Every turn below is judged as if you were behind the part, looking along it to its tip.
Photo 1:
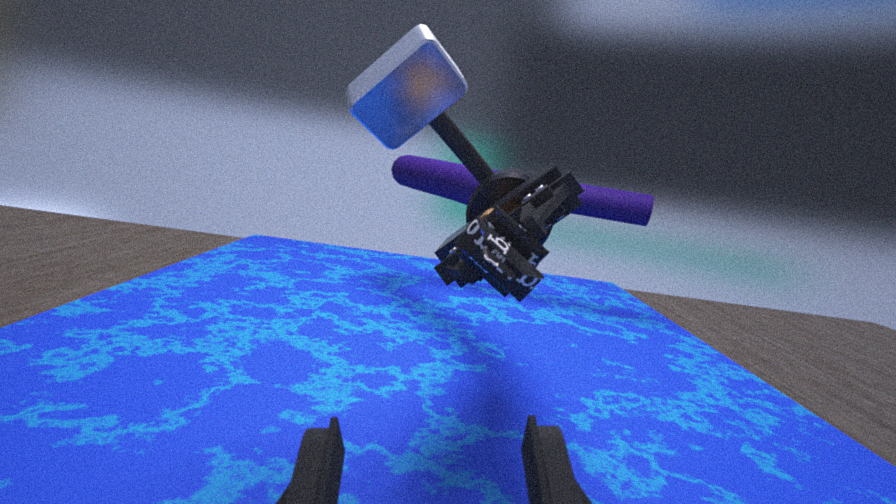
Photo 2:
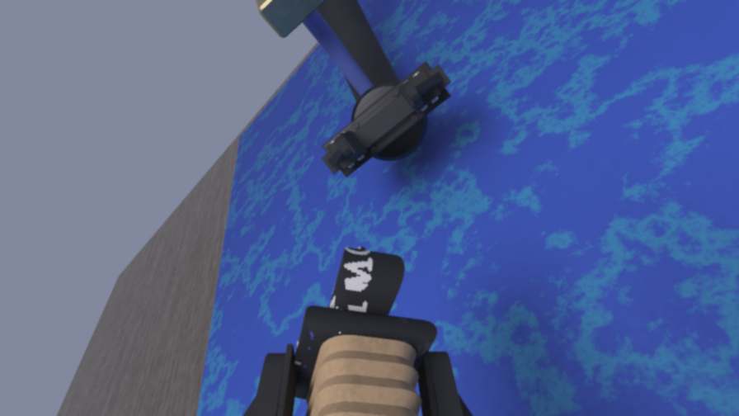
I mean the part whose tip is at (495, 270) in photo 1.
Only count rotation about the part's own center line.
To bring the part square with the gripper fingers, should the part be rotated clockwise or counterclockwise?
Counterclockwise
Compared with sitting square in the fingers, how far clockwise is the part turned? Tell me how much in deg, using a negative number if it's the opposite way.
+12.2
